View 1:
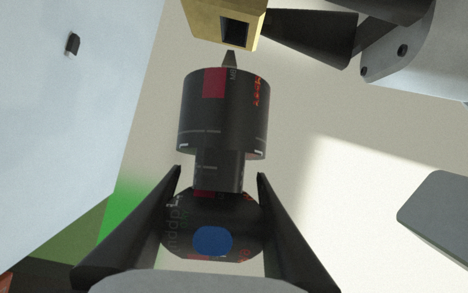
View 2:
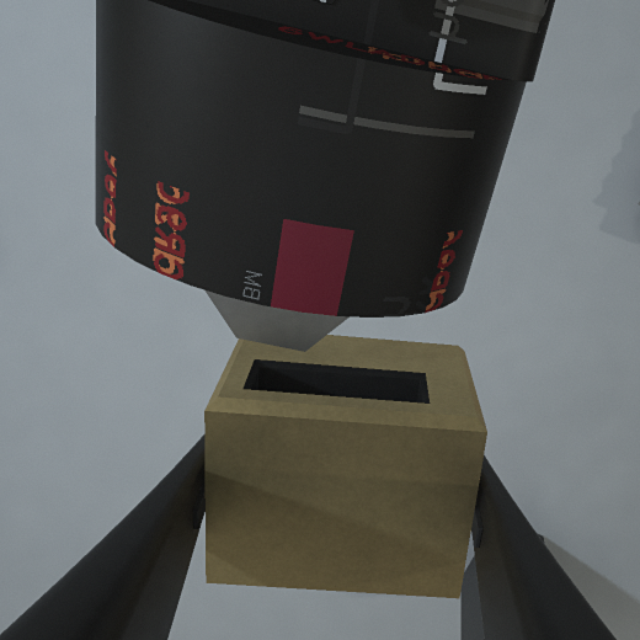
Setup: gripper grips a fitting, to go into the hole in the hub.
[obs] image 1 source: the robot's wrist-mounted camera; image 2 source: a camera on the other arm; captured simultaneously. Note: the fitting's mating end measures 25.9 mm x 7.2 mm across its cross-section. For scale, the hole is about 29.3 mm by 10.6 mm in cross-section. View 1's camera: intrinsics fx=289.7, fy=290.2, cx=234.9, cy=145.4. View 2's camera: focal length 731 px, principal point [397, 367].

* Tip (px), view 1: [230, 54]
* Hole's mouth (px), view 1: [234, 33]
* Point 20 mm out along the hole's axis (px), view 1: [223, 75]
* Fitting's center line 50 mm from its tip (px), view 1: [220, 153]
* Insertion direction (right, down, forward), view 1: [0.24, -0.97, -0.01]
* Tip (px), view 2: [272, 340]
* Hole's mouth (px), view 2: [338, 380]
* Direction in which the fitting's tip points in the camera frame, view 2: [-0.22, 0.83, 0.52]
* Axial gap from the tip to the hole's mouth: 6 mm
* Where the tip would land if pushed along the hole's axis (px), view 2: [271, 374]
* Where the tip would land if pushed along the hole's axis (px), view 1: [233, 42]
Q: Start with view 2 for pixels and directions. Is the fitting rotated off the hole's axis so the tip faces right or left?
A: Left
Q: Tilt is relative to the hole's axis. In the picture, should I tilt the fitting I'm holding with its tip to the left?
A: No
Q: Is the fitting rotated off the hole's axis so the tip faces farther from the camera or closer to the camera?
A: Farther
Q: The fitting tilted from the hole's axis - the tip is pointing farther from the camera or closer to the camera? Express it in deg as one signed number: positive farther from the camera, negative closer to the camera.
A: 9
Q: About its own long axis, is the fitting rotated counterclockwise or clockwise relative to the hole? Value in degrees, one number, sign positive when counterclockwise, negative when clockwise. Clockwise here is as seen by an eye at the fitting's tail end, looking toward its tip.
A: -1
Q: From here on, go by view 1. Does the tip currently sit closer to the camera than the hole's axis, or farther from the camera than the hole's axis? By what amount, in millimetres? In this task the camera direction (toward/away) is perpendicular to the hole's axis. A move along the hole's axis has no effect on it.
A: Farther, 12 mm
